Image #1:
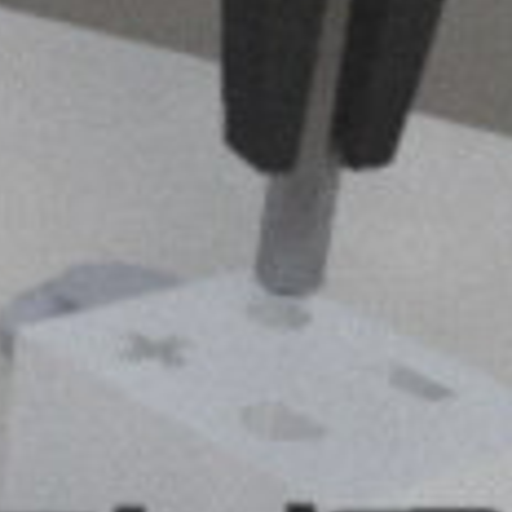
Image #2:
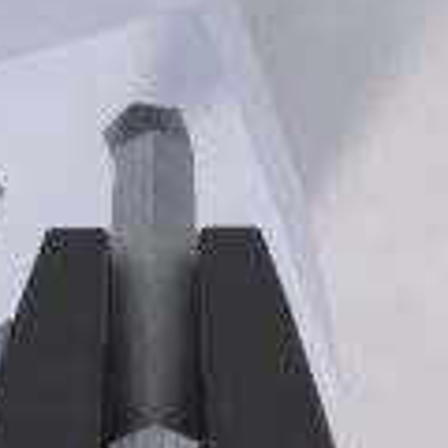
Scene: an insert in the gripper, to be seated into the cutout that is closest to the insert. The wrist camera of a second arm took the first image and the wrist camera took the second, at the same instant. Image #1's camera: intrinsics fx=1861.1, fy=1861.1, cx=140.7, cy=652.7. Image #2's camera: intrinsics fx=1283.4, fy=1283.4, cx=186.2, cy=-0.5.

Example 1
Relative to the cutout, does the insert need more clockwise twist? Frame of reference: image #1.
No.
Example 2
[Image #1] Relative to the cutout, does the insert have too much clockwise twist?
Yes.
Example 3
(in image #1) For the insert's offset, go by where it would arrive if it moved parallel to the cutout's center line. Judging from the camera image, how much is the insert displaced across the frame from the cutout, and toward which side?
0.8 mm toward the right
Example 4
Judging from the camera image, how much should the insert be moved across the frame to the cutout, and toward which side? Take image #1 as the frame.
0.8 mm toward the left
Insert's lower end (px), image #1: (287, 286)
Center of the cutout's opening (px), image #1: (278, 315)
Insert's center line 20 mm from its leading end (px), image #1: (306, 159)
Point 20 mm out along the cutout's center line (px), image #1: (296, 189)
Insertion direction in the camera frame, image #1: [-0.10, 0.83, 0.54]
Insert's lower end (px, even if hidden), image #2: (153, 163)
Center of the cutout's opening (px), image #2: (147, 139)
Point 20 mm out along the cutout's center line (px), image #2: (146, 239)
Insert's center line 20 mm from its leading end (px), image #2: (154, 269)
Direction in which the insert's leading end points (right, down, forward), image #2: [-0.02, -0.45, 0.89]
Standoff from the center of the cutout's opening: 4.8 mm
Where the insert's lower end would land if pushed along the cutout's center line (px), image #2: (153, 141)
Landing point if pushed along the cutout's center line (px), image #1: (283, 315)
